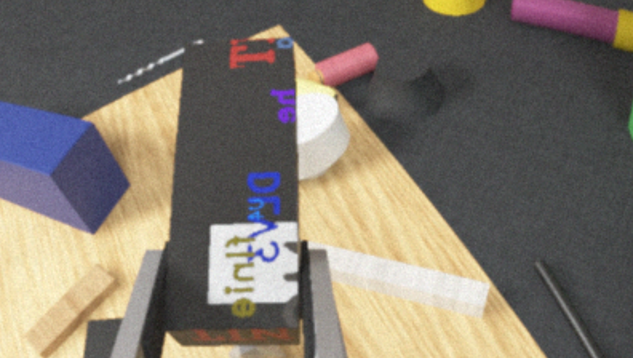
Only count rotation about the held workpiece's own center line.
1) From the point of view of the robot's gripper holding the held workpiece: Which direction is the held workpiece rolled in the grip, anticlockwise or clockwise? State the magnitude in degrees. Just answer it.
5° anticlockwise
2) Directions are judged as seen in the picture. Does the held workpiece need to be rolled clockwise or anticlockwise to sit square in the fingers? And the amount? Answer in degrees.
5° clockwise
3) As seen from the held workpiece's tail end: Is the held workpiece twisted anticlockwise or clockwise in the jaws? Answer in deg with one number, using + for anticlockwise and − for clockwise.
+5
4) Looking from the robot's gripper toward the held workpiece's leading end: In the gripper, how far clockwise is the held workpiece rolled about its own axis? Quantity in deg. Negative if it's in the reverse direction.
-5
